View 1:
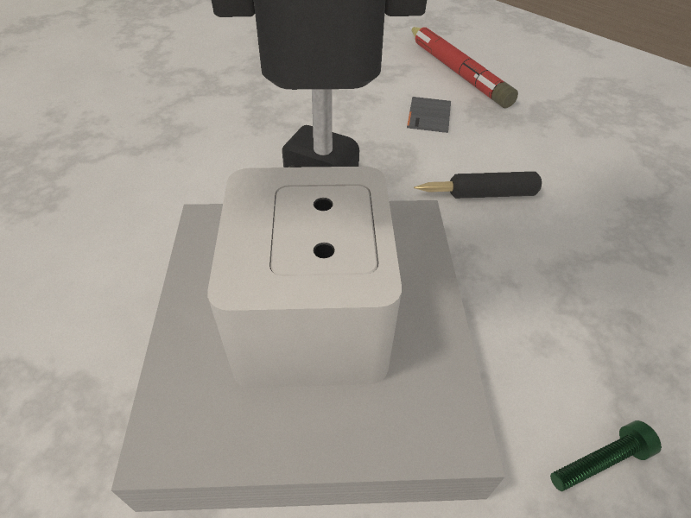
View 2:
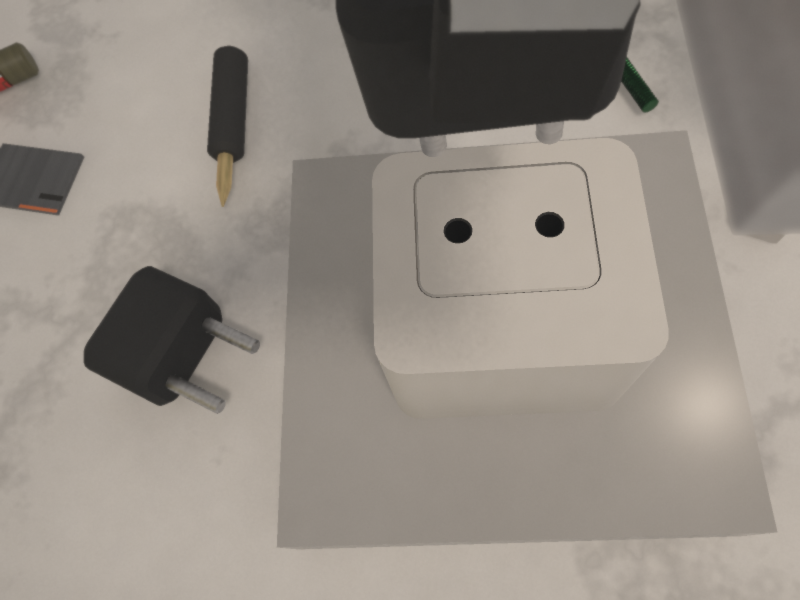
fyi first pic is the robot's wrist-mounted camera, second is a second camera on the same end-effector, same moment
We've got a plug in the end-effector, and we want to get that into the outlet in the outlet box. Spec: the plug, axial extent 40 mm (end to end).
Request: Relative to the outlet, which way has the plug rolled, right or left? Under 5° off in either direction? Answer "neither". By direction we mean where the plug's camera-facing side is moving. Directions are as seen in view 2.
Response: neither
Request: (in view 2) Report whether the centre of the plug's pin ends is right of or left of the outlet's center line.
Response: left
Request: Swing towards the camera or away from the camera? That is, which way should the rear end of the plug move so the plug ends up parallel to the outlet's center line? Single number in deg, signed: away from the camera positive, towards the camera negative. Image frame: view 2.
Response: 1
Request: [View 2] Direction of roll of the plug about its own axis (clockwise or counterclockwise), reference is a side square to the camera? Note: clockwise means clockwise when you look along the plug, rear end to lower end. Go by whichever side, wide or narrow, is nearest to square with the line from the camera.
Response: counterclockwise
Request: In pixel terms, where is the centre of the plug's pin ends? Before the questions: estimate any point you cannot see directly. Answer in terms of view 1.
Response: (322, 130)
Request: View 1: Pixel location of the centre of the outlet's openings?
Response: (323, 226)
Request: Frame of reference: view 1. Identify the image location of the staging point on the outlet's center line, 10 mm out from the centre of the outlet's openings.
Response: (323, 200)
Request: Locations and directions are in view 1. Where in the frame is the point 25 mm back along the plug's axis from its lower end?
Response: (320, 26)
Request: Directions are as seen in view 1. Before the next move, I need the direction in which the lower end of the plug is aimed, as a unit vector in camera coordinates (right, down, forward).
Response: [-0.01, 0.70, 0.71]
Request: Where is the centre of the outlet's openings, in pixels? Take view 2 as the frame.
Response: (503, 227)
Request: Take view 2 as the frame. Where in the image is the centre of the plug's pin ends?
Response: (491, 141)
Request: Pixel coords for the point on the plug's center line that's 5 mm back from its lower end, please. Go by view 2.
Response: (490, 123)
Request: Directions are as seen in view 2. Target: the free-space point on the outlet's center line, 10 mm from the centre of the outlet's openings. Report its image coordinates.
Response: (506, 203)
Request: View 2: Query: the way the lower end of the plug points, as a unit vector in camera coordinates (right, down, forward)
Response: [0.16, 0.36, 0.92]
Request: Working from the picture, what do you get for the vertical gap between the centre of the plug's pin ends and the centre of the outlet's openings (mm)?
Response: 30.4 mm
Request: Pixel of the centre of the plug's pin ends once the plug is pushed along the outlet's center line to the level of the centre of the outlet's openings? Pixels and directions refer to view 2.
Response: (486, 227)
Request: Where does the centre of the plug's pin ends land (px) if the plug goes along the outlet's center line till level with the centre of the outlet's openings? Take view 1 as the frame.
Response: (324, 217)
